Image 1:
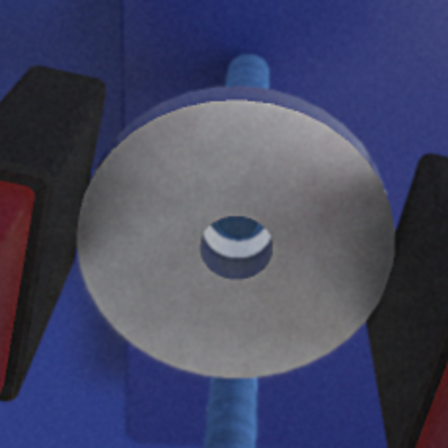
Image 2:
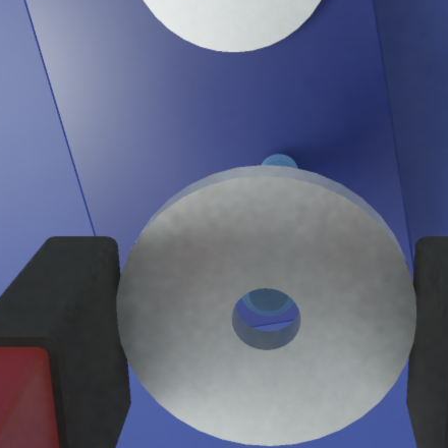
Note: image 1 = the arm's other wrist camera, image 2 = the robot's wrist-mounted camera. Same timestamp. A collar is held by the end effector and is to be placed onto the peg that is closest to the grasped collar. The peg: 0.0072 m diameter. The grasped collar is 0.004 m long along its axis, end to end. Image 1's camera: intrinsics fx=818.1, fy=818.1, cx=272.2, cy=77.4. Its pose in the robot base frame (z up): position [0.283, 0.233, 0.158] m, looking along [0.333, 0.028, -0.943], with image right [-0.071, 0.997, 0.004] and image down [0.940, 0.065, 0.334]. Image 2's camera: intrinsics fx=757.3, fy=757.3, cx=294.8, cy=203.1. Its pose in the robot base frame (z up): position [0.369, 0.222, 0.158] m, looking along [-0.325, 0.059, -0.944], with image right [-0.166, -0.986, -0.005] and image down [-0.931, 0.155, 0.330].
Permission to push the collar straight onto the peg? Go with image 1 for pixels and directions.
Yes. It's lined up and straight, so guide it straight on.
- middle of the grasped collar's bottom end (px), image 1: (237, 227)
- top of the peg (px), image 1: (238, 219)
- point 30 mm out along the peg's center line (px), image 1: (224, 405)
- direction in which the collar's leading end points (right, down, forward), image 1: [-0.01, -0.34, 0.94]
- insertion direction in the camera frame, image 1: [0.00, -0.33, 0.94]
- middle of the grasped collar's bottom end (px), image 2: (268, 302)
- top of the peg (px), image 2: (268, 294)
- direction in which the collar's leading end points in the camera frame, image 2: [0.01, -0.33, 0.94]
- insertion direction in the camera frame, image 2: [0.00, -0.33, 0.94]
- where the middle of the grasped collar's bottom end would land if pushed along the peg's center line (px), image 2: (268, 294)
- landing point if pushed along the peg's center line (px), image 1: (238, 218)
